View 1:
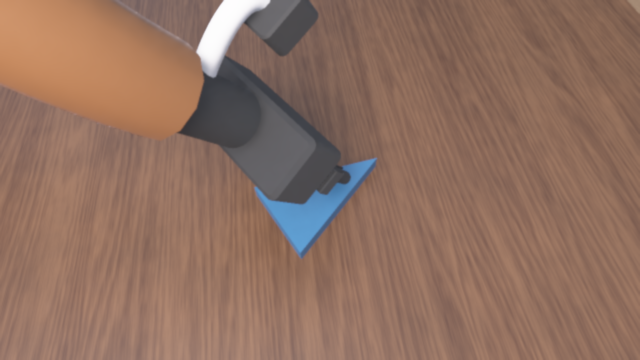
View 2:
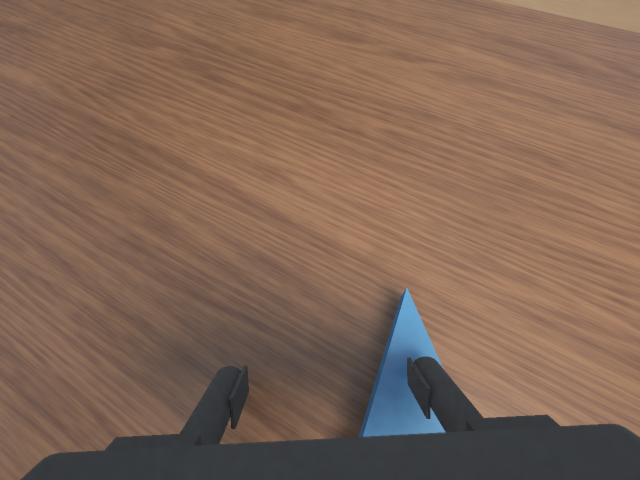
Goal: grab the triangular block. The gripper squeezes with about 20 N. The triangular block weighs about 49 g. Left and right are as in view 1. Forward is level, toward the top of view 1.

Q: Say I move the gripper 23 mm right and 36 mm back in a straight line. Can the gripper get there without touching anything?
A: Yes.
